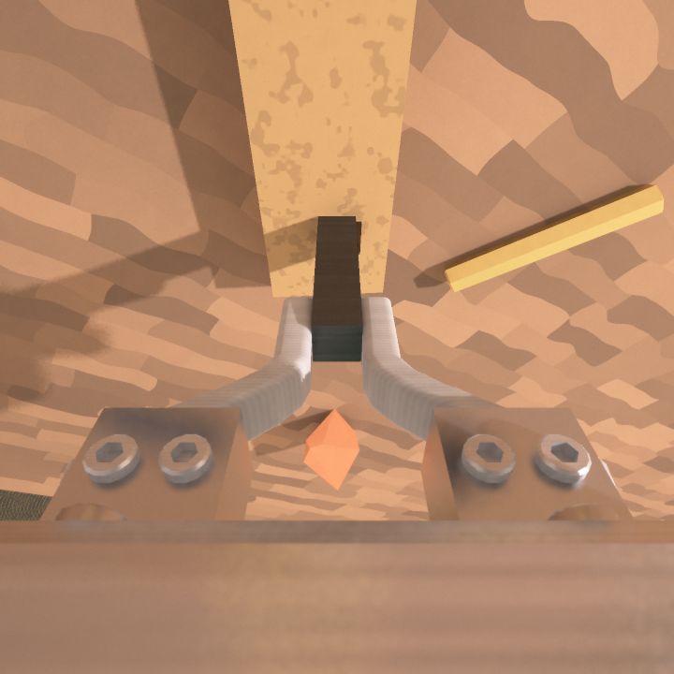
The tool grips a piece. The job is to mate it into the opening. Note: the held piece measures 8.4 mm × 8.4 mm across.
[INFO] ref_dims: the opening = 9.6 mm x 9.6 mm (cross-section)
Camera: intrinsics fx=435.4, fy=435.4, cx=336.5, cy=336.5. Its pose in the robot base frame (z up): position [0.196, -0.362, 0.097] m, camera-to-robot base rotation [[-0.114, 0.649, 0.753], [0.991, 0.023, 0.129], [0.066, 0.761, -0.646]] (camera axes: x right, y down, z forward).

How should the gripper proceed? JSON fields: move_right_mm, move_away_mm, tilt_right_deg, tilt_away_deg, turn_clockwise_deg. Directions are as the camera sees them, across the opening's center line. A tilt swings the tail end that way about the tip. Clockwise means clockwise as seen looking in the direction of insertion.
{"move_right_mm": 0.7, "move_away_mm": 2.6, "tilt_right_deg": 3, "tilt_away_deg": 7, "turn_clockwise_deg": 0}
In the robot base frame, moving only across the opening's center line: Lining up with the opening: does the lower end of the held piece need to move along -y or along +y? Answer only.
+y
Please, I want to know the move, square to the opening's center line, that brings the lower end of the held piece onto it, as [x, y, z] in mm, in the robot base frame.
[2.4, 1.2, 0.0]
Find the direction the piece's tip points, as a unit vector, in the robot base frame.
[0.11, 0.08, -0.99]
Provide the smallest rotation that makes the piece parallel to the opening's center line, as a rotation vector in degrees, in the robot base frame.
[-5, 6, 0]
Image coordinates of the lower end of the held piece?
[337, 233]
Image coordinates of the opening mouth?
[340, 239]
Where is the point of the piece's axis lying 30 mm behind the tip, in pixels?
[337, 317]
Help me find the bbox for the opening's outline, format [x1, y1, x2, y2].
[319, 221, 361, 256]
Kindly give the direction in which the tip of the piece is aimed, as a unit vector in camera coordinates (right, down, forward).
[0.00, -0.68, 0.73]
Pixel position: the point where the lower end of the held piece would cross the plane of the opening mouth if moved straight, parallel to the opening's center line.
[336, 230]
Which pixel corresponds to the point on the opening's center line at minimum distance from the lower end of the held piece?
[341, 241]
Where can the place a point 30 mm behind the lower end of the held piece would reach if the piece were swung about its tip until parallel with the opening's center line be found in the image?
[347, 331]
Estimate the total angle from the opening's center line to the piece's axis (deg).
8 degrees
